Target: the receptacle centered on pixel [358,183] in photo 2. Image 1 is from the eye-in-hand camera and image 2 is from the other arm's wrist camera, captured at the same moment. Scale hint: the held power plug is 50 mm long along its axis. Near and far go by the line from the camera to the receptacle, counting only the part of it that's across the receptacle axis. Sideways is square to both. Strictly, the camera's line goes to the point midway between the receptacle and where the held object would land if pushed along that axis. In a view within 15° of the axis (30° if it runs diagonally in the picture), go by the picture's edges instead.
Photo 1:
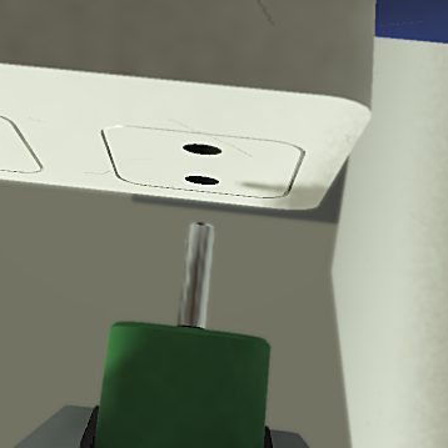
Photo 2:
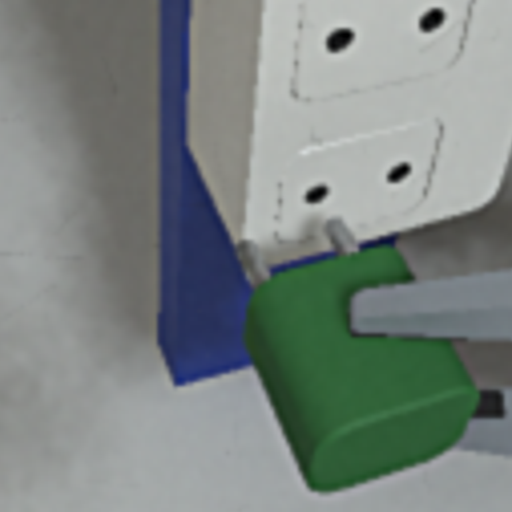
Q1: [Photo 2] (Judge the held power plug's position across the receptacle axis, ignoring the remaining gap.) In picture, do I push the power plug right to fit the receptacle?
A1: Yes

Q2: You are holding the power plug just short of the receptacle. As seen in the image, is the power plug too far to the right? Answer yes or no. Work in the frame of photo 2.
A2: No
